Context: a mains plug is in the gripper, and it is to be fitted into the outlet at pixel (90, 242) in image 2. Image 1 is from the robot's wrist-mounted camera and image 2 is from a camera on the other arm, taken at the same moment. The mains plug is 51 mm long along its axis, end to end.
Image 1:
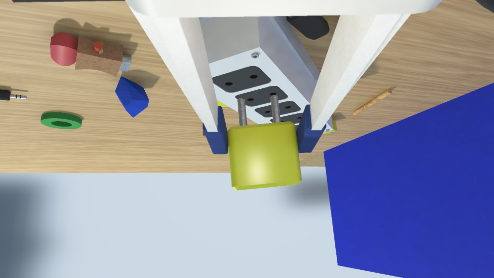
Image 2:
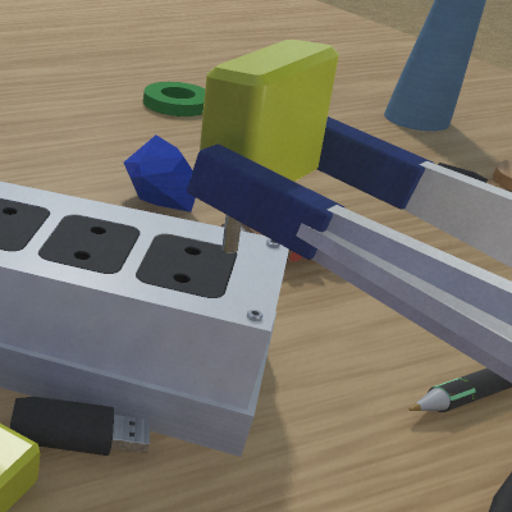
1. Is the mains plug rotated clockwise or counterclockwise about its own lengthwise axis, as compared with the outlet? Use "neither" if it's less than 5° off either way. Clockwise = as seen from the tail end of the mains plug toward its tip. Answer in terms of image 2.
clockwise
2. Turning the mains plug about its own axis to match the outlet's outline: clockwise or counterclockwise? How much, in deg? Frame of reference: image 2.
counterclockwise, 26°
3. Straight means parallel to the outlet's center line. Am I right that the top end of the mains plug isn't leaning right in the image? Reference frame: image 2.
Yes
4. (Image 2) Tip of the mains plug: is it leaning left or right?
Right.
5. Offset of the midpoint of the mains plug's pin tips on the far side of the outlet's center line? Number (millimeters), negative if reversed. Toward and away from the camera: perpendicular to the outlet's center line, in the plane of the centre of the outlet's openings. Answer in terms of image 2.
-25
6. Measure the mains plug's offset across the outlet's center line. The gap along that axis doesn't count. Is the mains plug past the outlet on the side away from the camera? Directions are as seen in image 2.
No
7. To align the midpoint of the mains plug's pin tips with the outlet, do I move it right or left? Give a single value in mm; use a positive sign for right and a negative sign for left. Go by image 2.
-48
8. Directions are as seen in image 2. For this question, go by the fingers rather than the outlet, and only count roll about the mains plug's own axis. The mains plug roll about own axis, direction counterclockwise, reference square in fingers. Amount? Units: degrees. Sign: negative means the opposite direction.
0
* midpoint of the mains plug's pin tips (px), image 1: (257, 97)
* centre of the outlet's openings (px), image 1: (261, 97)
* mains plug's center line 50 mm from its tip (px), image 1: (266, 185)
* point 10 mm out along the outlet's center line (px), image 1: (262, 109)
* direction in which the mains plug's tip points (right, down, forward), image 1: [-0.09, -0.98, 0.17]
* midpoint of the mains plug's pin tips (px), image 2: (249, 239)
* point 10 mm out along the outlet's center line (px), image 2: (93, 216)
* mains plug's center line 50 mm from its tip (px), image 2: (274, 60)
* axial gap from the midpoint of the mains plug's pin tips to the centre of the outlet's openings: 23 mm
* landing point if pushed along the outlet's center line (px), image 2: (232, 305)
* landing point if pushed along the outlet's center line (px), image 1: (255, 61)
